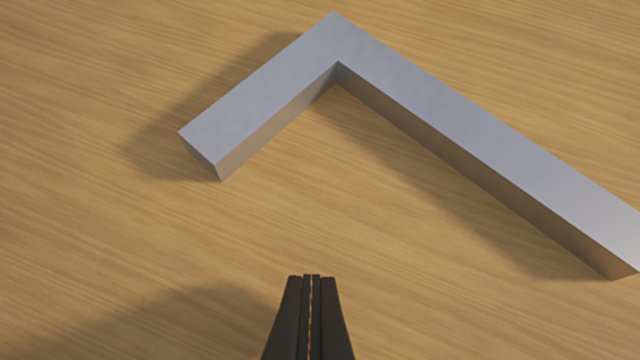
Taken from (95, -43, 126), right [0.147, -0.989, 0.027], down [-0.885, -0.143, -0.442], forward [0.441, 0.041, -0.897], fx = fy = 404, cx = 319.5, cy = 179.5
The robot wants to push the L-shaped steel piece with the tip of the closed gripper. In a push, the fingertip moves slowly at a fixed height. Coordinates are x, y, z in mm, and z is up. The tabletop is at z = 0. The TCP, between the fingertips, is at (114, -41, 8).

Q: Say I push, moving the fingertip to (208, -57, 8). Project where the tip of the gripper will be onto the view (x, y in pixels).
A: (390, 59)

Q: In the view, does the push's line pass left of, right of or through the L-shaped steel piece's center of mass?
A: Left of it

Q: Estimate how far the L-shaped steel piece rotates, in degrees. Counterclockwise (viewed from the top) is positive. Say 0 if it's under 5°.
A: -13

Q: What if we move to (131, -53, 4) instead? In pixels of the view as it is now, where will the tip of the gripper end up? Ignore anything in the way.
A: (359, 256)

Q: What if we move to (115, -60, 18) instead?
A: (383, 304)

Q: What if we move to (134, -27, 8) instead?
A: (275, 230)
